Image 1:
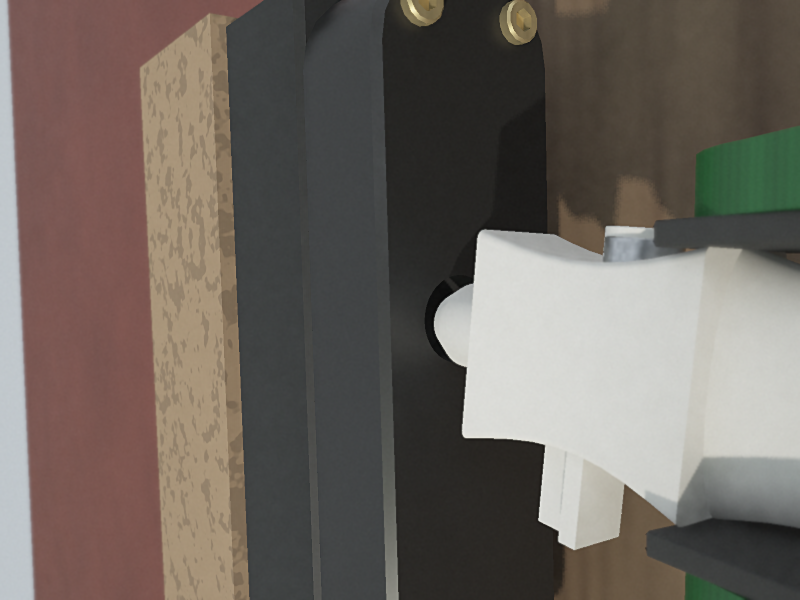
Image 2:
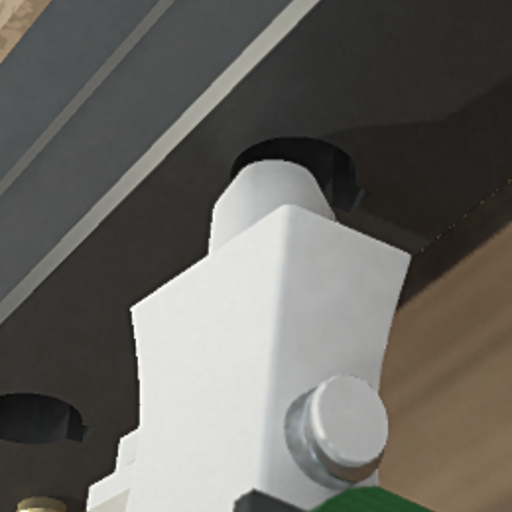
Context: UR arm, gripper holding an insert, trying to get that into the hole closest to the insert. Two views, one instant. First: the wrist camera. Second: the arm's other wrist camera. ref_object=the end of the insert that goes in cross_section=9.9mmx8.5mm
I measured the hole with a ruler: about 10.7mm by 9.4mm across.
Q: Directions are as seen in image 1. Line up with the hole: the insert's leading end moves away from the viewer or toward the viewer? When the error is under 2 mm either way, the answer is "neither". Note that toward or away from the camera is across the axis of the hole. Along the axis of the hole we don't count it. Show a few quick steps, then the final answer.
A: Image 1: tip at [455, 320], hole at [459, 318]
Image 2: tip at [276, 181], hole at [294, 176]
Let g be the gap along the axis, d the offset away from image 1's camera, and s the offset downward in image 1
s ≈ 0.3 mm
In image 1 it looks -0.4 mm out along the axis: 0.64 g + 0.77 d = -0.4
In image 2 it looks -1.3 mm across the axis (right is positive): 0.76 d - 0.65 s = -1.3
Solving: g = 1.1 mm, d = -1.5 mm
=> neither
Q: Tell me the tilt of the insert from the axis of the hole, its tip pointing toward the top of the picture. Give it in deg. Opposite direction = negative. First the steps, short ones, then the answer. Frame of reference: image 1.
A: Tip at [455, 320]
30 mm back along its center line: [724, 382]
If it were straight, that would be at [724, 343]
The difference has a component of 39.2 px toward the bottom of the picture
At about 14.03 px/mm, that's 39.2 / 14.03 = 2.8 mm
Its back end leans asin(2.8 / 30) = 5° that way, so its tip points toward the top of the picture
=> +5
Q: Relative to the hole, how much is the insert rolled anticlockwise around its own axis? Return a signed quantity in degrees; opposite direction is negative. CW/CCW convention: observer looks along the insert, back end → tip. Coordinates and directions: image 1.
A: -3
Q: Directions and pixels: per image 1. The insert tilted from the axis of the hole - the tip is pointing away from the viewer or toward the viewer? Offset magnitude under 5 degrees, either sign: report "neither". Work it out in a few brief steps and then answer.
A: Tip at [455, 320]
30 mm back along its center line: [724, 382]
If it were straight, that would be at [724, 343]
The difference has a component of 4.0 px away from the viewer
At about 7.84 px/mm, that's 4.0 / 7.84 = 0.5 mm
Its back end leans asin(0.5 / 30) = 1° that way, so its tip points toward the viewer
=> neither
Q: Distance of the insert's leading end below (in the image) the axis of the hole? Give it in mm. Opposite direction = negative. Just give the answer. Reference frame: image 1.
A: +0.3
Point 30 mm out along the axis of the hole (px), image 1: [722, 339]
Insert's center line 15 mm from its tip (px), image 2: [259, 373]
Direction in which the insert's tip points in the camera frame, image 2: [-0.01, -0.78, 0.63]
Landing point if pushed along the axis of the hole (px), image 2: [277, 169]
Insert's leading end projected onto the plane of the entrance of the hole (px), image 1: [448, 320]
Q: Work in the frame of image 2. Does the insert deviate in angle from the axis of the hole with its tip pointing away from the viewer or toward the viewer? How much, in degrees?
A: Toward, 5 degrees
